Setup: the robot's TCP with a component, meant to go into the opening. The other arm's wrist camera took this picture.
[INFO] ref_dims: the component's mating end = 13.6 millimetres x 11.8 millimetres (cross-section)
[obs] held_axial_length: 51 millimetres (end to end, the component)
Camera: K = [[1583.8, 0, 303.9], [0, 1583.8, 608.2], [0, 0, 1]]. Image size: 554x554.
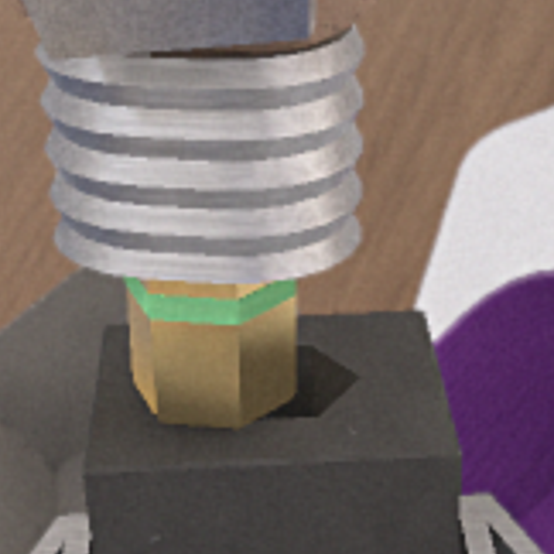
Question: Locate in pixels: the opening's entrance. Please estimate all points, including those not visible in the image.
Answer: (268, 381)

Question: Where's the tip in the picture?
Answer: (214, 393)

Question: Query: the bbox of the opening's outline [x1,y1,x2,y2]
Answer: [180, 345, 355, 421]

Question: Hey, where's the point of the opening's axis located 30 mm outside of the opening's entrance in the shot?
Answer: (249, 16)

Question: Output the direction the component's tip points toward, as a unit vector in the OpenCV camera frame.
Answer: [0.00, 0.82, 0.58]

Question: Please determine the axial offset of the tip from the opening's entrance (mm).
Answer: 1 mm

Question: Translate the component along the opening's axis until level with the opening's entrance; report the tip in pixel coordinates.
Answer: (215, 406)

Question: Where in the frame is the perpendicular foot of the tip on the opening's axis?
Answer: (267, 368)

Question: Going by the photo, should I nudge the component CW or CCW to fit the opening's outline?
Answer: Nudge it 12° CCW.

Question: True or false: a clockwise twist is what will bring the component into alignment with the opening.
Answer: False

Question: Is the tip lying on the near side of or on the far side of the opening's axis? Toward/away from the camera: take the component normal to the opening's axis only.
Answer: Near side

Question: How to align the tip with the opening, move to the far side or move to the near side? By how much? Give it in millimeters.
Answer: Far side, 4 mm
